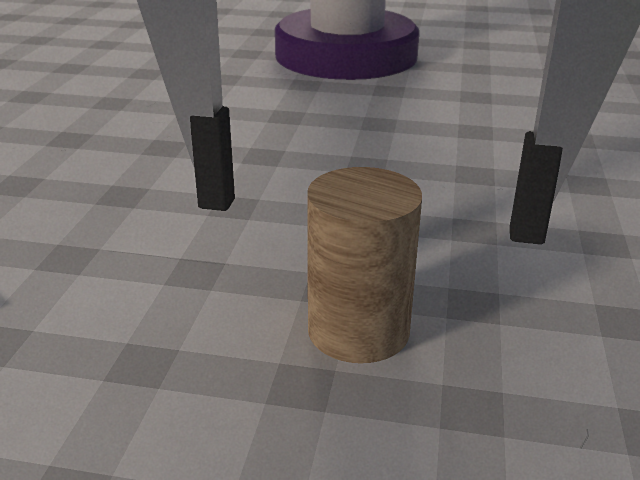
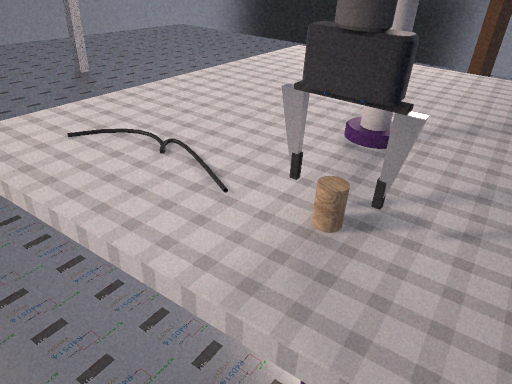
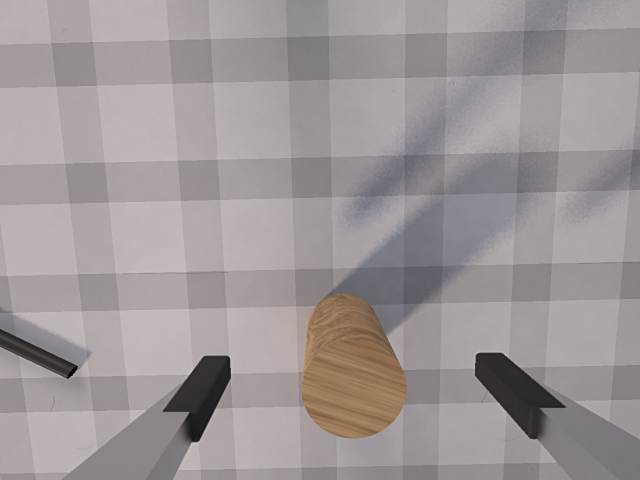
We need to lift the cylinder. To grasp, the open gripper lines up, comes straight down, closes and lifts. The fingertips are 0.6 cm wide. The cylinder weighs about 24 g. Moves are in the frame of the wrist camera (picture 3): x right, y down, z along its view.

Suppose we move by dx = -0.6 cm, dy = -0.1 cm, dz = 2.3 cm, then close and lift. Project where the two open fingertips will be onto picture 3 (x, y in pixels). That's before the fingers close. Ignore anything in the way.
[230, 343] and [432, 340]

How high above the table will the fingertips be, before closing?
1.6 cm

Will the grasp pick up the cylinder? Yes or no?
Yes

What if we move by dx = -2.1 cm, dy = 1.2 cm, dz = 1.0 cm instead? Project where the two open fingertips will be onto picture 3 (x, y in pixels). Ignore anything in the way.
[179, 389] and [402, 387]

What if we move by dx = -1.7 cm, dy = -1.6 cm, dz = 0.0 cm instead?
[180, 320] and [423, 317]
